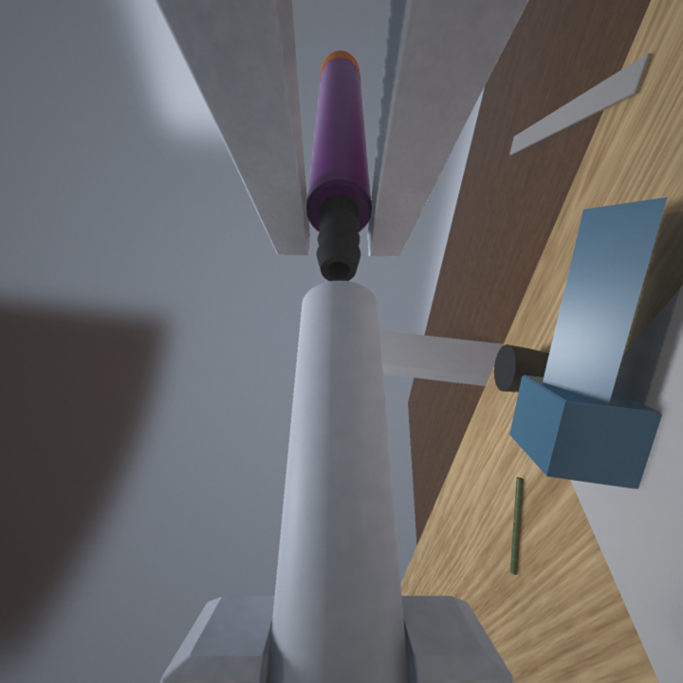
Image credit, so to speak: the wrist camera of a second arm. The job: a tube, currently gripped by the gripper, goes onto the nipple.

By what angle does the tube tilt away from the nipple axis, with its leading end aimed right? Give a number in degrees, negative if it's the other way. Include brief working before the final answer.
Leading end at (339, 305)
30 mm back along its center line: (338, 565)
If it were straight, that would be at (338, 565)
The difference has a component of 0.0 px left
At about 11.25 px/mm, that's 0.0 / 11.25 = 0.0 mm
Its tail end leans asin(0.0 / 30) = 0° that way
Final answer: 0
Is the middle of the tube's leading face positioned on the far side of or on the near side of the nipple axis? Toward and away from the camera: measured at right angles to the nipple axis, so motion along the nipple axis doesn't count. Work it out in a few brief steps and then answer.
Leading end at (339, 305), nipple at (338, 270)
Gap along the axis ≈ 10.7 mm
Pushed straight on, it lands at (340, 255)
Its miss has a component of 15.3 px to the near side
Scale that way ≈ 4.61 px/mm
Offset = 15.3 / 4.61 = 3.3 mm
Final answer: Near side
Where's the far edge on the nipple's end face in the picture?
(338, 283)
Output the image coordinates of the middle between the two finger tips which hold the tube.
(338, 621)
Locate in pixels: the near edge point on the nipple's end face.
(338, 256)
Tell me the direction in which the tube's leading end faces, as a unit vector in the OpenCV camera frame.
[0.00, -0.83, 0.56]
